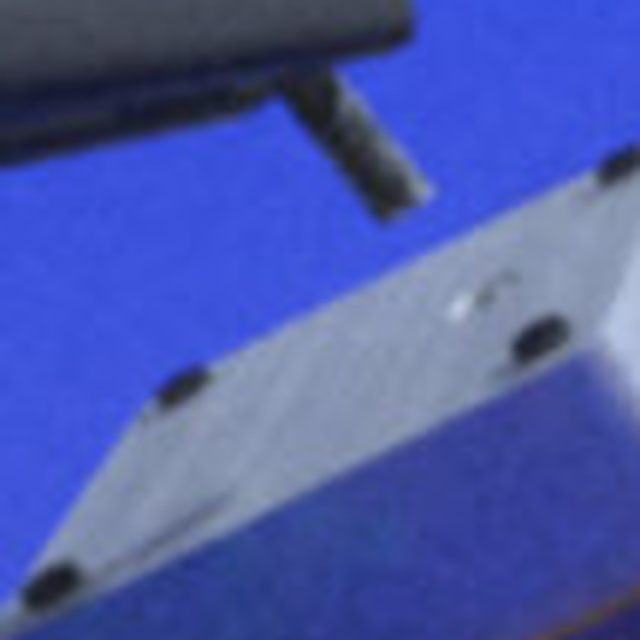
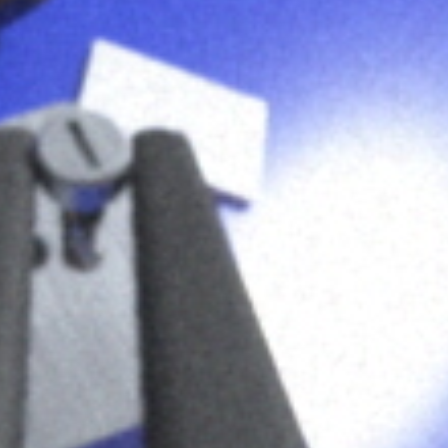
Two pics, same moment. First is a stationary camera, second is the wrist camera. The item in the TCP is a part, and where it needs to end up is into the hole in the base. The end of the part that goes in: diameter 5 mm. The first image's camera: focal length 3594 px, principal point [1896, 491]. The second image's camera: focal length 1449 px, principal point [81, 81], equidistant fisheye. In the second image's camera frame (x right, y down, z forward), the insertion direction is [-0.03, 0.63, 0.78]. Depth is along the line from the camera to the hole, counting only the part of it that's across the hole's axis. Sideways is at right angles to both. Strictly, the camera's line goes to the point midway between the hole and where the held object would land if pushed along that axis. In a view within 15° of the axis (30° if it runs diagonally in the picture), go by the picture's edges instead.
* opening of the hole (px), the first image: [483, 294]
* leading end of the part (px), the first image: [406, 208]
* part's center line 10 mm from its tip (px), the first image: [319, 98]
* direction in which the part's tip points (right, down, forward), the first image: [0.45, 0.76, 0.47]
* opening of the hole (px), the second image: [25, 251]
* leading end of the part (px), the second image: [82, 255]
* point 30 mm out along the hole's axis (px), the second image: [24, 96]
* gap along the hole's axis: 11 mm
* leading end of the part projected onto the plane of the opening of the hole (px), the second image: [80, 304]
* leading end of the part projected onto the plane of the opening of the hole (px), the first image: [494, 325]
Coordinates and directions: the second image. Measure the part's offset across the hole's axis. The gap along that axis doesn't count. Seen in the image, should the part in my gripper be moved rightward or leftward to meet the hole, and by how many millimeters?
Leftward, 7 mm
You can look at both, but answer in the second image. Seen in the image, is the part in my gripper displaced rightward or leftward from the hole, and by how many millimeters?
Rightward, 7 mm
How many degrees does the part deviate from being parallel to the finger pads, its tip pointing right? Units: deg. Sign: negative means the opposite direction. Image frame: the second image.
0
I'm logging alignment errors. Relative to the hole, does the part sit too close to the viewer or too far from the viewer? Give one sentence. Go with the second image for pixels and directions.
It sits too close to the viewer.
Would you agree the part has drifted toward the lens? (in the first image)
Yes
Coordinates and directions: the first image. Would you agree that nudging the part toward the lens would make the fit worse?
Yes
